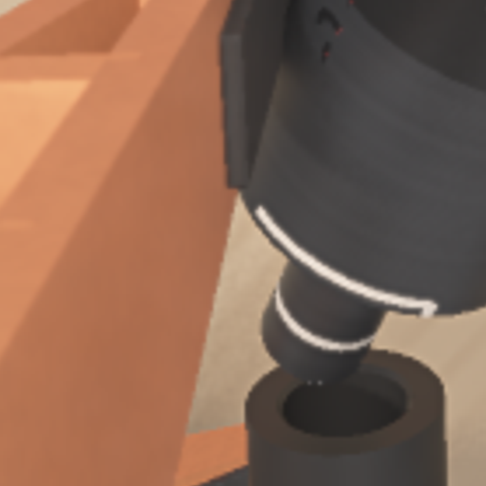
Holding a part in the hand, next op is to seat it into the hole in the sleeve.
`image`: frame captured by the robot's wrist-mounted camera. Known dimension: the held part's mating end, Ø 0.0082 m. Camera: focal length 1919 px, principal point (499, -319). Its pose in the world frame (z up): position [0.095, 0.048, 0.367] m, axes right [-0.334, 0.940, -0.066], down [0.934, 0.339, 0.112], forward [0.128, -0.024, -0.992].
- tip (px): (311, 340)
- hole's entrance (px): (345, 398)
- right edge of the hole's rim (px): (407, 393)
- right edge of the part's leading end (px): (360, 349)
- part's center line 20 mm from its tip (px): (406, 146)
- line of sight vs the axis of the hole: 60 degrees
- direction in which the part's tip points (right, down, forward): [-0.37, 0.82, 0.43]
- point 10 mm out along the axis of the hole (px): (339, 273)
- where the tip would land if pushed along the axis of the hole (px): (314, 399)
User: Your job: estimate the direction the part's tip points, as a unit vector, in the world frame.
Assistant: [0.95, -0.08, -0.31]
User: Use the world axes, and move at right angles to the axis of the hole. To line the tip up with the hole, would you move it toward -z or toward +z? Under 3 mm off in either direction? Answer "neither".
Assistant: neither
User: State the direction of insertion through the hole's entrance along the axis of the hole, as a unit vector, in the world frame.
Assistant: [0.93, 0.35, -0.06]
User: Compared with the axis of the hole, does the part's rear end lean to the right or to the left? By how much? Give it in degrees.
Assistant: right, 21 degrees
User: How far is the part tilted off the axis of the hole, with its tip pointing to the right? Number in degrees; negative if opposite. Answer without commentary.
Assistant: -21
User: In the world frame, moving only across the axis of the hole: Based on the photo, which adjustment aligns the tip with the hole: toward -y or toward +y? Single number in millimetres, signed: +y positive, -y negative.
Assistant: 2.2
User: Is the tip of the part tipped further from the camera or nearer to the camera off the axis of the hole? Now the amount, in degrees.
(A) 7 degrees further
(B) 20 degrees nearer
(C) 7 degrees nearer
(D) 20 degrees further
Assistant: D
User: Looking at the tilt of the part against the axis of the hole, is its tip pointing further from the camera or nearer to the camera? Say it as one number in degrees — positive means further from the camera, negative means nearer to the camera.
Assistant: 20
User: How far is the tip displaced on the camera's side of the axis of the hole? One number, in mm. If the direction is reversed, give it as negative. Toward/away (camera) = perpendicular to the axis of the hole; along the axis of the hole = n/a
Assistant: -0.3
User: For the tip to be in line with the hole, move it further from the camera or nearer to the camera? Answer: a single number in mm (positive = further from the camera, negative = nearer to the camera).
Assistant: -0.3
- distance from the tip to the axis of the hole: 2.3 mm
